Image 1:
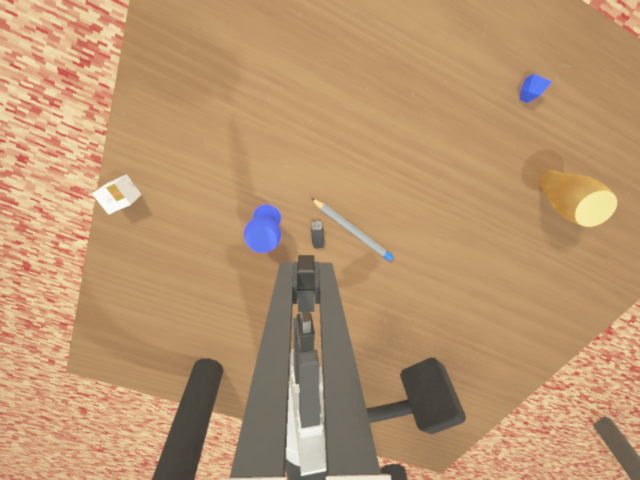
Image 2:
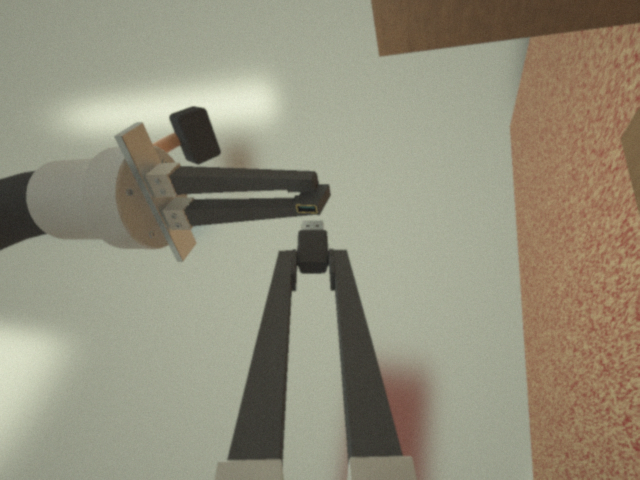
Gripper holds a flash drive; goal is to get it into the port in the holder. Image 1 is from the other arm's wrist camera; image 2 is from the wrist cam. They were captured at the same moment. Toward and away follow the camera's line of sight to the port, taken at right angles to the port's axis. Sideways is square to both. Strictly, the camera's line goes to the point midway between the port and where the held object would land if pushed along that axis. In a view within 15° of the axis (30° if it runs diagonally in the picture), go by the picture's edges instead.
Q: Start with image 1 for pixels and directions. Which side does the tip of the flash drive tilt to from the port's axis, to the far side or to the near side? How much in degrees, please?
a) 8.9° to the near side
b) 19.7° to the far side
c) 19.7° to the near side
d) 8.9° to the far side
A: c
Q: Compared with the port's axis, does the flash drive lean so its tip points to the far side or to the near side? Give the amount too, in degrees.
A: Near side, 19.7°
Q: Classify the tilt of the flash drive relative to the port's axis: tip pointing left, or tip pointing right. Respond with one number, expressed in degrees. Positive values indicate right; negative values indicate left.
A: -0.3
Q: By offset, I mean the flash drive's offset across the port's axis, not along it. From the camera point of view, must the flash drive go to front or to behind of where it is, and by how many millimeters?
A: To front, 8.6 mm
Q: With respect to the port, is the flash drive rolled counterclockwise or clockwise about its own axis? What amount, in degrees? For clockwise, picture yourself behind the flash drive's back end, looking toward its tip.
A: Clockwise, 8.6°
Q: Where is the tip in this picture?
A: x=305, y=312
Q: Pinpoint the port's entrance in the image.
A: x=306, y=302
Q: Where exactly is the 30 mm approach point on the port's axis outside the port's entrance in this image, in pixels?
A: x=306, y=345
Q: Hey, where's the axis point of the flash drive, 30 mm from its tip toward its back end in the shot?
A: x=305, y=338
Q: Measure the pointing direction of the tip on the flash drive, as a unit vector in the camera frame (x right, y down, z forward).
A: [0.02, -0.68, -0.73]
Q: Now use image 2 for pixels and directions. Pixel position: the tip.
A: x=312, y=223
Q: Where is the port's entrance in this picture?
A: x=306, y=209
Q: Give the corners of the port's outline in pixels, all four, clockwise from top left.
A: x=296, y=205, x=315, y=206, x=316, y=212, x=298, y=211
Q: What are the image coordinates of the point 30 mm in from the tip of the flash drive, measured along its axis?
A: x=312, y=257
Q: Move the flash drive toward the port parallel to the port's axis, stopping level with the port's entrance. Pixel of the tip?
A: x=320, y=210
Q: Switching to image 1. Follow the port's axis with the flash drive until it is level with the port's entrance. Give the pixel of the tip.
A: x=305, y=292
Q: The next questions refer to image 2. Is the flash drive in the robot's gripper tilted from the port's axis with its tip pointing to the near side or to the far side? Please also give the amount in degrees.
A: Far side, 11.7°
